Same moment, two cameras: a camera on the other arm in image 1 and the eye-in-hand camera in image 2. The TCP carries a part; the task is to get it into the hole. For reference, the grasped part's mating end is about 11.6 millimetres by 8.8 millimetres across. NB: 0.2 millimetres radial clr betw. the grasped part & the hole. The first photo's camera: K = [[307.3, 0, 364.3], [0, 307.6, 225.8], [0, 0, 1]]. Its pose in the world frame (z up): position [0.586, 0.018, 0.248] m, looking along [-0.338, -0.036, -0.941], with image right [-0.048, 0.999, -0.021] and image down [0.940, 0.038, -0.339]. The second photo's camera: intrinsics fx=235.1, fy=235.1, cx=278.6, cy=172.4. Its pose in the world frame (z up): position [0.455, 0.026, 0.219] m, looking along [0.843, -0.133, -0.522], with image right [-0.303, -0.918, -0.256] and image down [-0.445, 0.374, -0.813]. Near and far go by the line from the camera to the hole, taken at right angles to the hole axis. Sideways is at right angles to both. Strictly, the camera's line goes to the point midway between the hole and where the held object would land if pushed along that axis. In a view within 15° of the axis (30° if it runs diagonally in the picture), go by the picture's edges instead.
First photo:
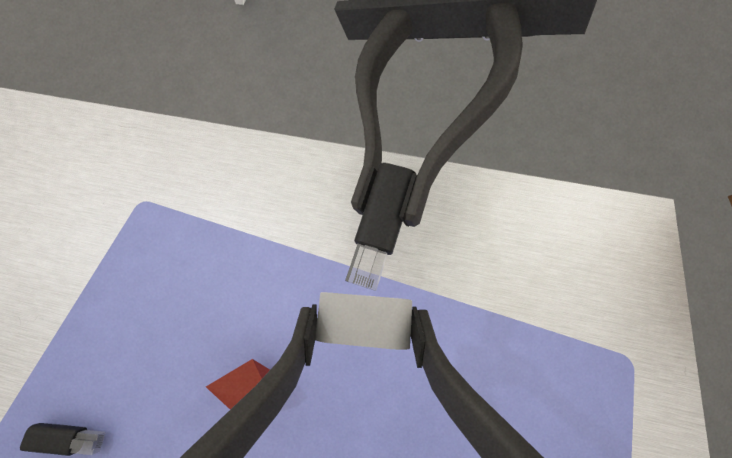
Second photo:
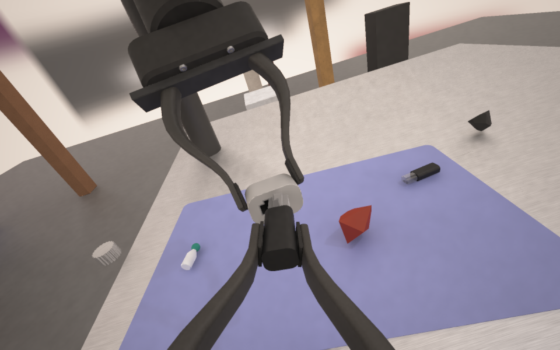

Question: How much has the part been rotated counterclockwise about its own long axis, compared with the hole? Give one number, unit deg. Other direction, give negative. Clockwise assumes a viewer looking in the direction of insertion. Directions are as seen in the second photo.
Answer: -3
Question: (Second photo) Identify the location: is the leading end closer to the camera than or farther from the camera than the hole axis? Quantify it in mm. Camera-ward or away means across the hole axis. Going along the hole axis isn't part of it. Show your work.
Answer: The second photo: leading end at [279, 200], hole at [270, 206]
The first photo: leading end at [360, 286], hole at [377, 297]
Let g be the gap along the axis, d the offset away from the second photo's camera, and s the offset to the right in the second photo
s ≈ 6.8 mm
In the second photo it looks -1.5 mm out along the axis: 0.55 g + 0.83 d - 0.03 s = -1.5
In the first photo it looks 3.6 mm out along the axis: 1.0 g - 0.03 d = 3.6
Solving: g = 3.5 mm, d = -3.9 mm
=> 3.9 mm closer
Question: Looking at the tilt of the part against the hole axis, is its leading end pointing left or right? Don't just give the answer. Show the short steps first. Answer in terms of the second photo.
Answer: Leading end at [279, 200]
30 mm back along its center line: [279, 232]
If it were straight, that would be at [294, 230]
The difference has a component of 14.0 px left
At about 2.03 px/mm, that's 14.0 / 2.03 = 6.9 mm
Its tail end leans asin(6.9 / 30) = 13° that way, so its leading end points right
=> right
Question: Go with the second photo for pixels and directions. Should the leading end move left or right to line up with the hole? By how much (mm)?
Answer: 6.8 mm left
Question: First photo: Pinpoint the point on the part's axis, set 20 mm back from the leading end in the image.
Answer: [376, 236]
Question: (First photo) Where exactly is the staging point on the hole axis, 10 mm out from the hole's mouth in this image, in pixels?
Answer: [378, 271]
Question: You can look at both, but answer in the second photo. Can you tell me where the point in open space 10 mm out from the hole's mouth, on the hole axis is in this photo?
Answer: [273, 215]
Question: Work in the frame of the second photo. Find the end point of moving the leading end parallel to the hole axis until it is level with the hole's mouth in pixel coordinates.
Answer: [277, 197]
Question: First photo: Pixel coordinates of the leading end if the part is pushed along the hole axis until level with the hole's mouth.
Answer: [360, 295]
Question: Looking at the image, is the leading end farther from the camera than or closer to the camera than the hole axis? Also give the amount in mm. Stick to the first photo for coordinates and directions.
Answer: 4.1 mm closer
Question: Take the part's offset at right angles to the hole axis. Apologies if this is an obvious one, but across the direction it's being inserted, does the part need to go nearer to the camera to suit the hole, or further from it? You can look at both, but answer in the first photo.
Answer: further
